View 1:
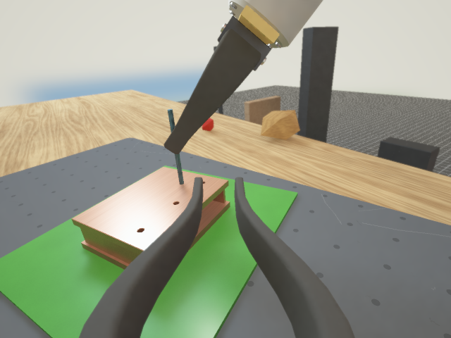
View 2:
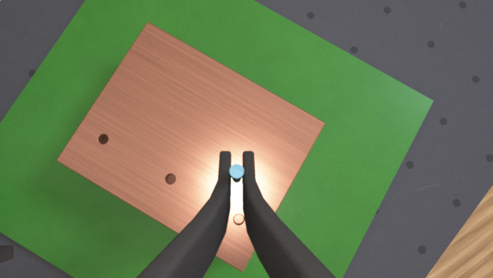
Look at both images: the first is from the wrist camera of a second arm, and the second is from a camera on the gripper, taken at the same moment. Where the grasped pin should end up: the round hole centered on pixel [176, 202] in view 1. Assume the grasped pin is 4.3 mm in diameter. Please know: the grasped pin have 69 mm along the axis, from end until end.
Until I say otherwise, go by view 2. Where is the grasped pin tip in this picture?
(236, 178)
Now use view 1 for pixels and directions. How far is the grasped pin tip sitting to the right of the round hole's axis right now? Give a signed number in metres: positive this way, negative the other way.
+0.0075
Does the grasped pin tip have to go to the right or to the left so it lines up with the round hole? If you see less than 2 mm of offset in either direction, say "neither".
left
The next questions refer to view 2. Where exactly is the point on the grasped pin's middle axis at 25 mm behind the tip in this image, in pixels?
(236, 176)
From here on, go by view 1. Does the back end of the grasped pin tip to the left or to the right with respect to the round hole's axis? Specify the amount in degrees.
0°
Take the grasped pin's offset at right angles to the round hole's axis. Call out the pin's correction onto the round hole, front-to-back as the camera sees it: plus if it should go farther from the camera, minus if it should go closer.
-31.1 mm
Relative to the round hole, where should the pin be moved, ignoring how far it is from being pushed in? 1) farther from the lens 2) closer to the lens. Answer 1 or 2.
2
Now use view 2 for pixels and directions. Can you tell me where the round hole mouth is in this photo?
(170, 178)
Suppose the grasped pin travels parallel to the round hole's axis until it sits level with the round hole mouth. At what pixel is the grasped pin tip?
(236, 178)
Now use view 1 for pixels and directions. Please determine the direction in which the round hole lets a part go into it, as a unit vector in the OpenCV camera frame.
[0.07, 0.90, 0.42]
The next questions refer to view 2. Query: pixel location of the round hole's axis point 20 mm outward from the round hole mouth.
(161, 177)
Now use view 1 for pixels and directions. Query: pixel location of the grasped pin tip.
(181, 183)
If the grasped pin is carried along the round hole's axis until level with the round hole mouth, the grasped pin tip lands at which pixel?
(181, 184)
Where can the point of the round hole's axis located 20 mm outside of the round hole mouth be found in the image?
(172, 181)
